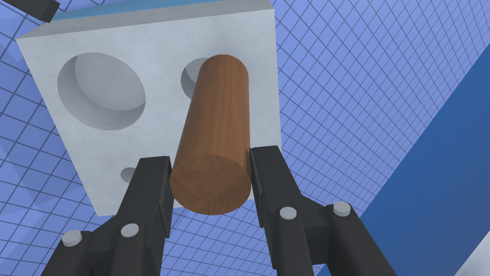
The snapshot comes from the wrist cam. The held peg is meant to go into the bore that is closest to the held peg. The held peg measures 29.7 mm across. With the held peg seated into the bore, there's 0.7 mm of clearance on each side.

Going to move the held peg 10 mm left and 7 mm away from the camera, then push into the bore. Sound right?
No. Swing the held peg's tail end 3° right and 3° toward the camera, pivoting on its tip. Then make that move, and push it straight in.
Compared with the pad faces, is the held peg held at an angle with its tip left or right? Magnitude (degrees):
Right, 6°
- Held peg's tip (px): [223, 78]
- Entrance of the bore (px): [206, 82]
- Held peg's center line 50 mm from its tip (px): [218, 123]
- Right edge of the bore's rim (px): [230, 84]
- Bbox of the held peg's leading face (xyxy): [198, 54, 248, 100]
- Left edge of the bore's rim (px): [180, 80]
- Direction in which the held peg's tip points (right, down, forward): [0.00, -0.56, 0.83]
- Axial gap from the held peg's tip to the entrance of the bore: 9 mm
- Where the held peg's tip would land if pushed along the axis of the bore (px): [223, 72]
